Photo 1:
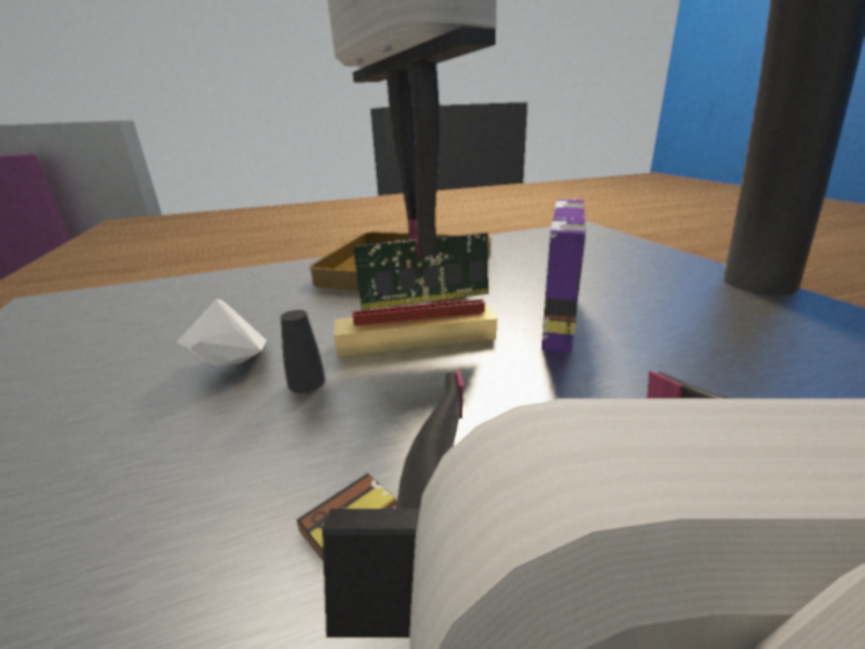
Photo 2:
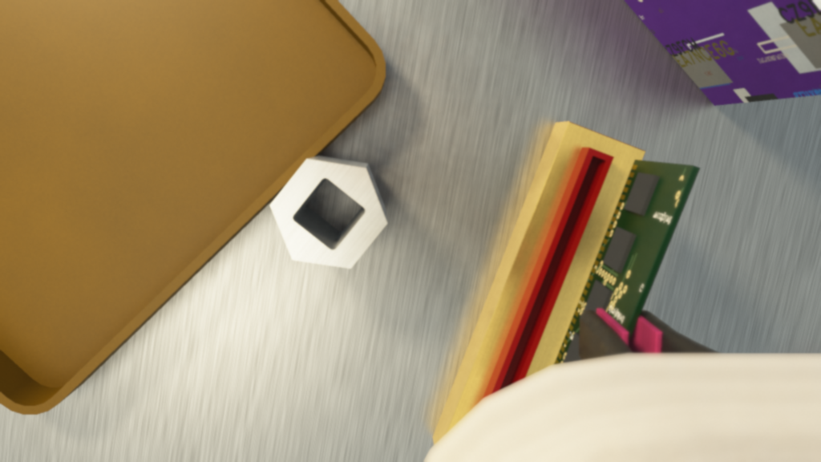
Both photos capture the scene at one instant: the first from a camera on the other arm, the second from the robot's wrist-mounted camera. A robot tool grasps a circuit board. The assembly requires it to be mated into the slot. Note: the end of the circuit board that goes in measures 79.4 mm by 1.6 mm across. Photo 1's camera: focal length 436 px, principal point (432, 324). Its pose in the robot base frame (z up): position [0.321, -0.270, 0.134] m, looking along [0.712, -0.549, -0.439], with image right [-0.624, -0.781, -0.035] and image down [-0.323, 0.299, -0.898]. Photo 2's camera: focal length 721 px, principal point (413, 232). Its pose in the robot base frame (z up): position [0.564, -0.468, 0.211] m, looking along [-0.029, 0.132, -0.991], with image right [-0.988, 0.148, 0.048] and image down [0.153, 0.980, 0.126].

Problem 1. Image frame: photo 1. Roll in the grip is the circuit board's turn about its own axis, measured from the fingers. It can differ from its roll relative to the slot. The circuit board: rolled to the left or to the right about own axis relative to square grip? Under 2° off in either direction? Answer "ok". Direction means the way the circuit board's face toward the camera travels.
Left
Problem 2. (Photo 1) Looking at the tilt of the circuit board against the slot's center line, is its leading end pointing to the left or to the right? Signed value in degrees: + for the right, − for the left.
2
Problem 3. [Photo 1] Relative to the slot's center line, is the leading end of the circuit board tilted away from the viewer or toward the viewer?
Toward
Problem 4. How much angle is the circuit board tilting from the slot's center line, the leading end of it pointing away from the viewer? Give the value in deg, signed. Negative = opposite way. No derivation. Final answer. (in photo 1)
-2
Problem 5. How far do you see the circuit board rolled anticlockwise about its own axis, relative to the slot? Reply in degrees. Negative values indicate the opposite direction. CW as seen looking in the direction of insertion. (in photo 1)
1
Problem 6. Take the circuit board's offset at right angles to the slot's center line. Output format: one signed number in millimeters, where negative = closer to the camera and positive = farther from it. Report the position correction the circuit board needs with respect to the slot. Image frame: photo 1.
7
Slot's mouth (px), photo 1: (419, 306)
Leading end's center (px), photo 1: (426, 301)
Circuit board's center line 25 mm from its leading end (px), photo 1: (423, 262)
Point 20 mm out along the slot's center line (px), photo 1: (418, 277)
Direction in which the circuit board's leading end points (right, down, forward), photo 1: [0.06, 0.91, 0.40]
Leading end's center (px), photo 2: (580, 304)
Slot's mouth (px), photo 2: (542, 300)
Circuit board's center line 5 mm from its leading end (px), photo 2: (585, 308)
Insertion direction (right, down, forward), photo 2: [-0.05, -0.13, 0.99]
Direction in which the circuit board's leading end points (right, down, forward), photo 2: [0.00, -0.13, 0.99]
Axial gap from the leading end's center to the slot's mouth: 6 mm
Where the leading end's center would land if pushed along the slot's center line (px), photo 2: (574, 298)
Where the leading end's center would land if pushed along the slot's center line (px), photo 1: (426, 311)
